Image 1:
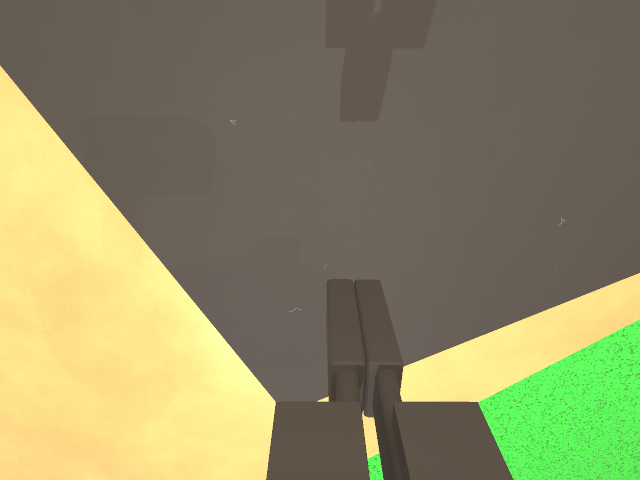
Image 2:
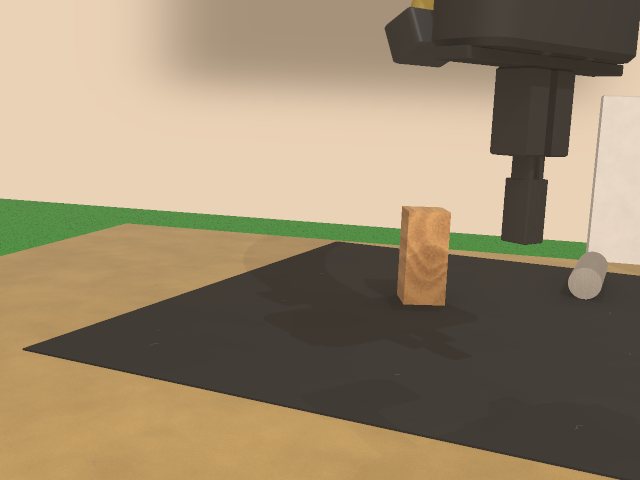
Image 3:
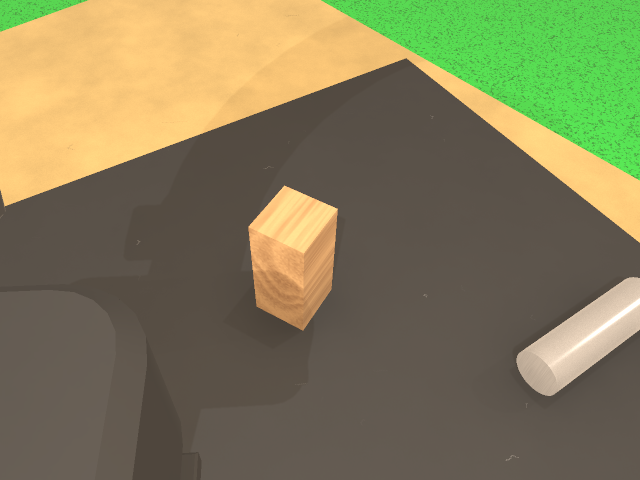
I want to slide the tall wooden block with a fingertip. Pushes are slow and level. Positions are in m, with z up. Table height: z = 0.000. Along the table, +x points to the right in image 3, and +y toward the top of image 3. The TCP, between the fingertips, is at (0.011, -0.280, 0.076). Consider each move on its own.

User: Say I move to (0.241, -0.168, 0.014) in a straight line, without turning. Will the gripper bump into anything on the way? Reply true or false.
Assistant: true

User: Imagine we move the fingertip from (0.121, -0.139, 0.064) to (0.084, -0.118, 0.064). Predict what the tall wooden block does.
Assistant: It starts to tip over.

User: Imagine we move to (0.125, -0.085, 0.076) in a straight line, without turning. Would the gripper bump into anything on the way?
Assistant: No.

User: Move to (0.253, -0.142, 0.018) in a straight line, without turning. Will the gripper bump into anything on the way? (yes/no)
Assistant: yes
